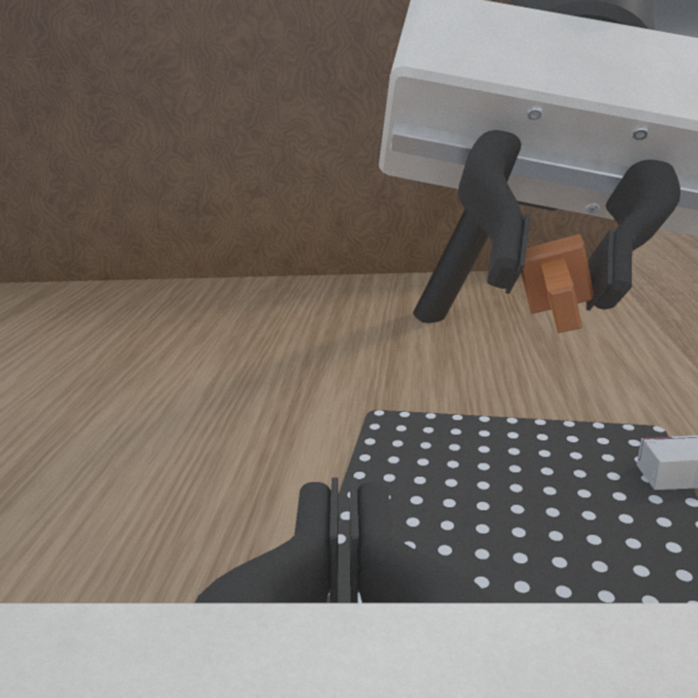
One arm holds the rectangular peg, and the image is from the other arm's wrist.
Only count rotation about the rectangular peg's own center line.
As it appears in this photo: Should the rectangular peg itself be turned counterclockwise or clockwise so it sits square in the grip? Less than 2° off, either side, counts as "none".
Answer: Clockwise
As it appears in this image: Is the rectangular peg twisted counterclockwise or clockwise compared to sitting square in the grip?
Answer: Counterclockwise
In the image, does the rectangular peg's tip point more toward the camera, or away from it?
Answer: Toward
